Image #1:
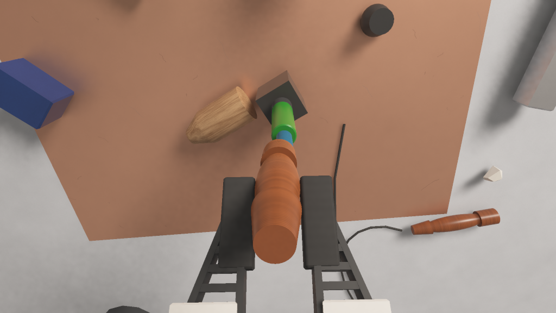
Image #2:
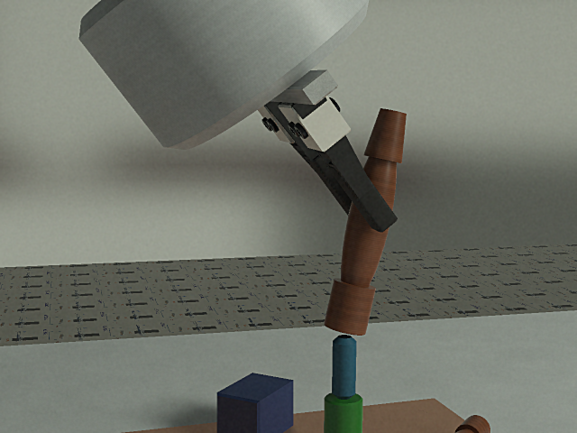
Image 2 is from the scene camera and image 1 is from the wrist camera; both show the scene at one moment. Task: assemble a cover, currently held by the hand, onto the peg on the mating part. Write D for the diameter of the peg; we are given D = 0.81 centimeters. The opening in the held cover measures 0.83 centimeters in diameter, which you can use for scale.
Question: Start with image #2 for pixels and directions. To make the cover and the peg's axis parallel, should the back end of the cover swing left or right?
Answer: left

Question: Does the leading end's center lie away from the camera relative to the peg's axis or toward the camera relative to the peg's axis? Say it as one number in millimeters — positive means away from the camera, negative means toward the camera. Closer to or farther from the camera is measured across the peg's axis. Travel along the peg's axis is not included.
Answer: +3

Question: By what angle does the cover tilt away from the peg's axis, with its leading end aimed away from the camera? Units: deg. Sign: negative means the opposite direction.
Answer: -5

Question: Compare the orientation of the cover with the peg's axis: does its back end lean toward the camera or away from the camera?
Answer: away

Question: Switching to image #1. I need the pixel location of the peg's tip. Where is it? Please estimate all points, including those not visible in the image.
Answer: (285, 154)

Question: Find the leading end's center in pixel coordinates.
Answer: (279, 154)

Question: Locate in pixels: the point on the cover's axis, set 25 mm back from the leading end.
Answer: (278, 171)

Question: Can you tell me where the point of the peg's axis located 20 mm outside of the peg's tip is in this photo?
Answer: (286, 177)

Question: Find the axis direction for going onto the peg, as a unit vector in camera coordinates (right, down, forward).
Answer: [-0.01, -0.45, 0.89]

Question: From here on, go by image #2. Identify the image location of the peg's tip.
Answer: (344, 336)

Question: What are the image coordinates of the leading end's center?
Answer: (344, 329)

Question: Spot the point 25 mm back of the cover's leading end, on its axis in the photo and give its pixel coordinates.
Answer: (360, 257)

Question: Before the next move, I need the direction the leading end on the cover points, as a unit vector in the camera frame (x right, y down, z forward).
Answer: [-0.21, 0.97, 0.07]

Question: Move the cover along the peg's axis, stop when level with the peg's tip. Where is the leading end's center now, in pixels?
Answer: (344, 334)

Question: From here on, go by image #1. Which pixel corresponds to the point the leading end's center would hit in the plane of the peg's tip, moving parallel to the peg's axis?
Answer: (279, 153)

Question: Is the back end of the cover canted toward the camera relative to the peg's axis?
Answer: yes

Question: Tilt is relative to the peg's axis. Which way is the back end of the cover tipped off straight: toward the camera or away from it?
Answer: The back end is tipped toward the camera.
